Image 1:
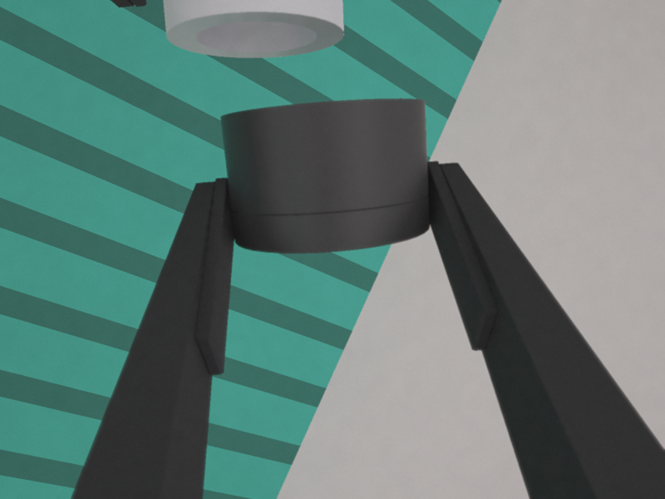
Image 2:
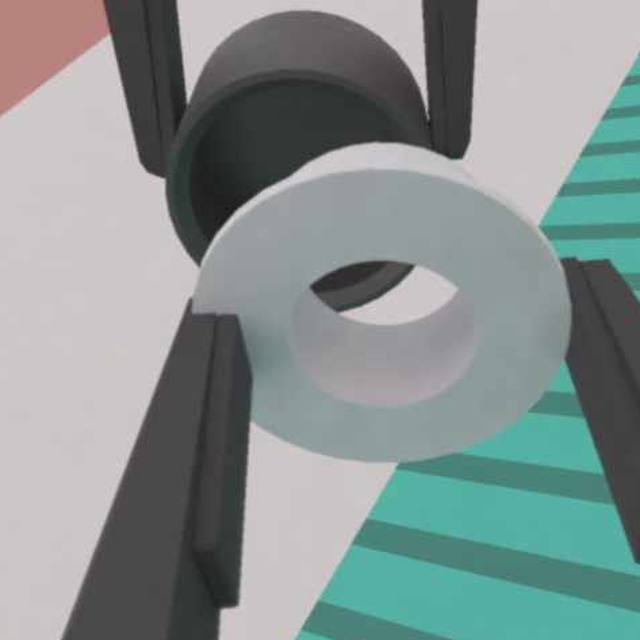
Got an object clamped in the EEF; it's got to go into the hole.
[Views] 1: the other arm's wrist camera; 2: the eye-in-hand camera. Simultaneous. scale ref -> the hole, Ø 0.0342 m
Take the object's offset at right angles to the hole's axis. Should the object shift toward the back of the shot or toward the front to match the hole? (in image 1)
Toward the front

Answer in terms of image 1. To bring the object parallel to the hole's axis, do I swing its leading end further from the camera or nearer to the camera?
Further

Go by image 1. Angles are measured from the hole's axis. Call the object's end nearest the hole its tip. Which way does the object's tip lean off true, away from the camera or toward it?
Toward
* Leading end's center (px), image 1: (257, 38)
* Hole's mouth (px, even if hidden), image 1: (322, 110)
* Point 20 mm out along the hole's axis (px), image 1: (314, 3)
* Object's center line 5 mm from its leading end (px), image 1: (255, 11)
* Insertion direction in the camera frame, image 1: [0.08, 0.98, 0.20]
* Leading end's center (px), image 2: (383, 258)
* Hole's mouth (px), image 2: (303, 206)
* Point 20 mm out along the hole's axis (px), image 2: (295, 281)
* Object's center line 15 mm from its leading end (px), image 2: (382, 328)
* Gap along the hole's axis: 14.6 mm
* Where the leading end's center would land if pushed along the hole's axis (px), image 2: (381, 206)
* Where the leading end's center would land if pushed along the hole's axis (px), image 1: (264, 115)

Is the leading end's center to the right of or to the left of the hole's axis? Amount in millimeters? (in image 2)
Right, 11.7 mm

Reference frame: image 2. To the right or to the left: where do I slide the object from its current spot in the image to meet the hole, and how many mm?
To the left, 11.7 mm
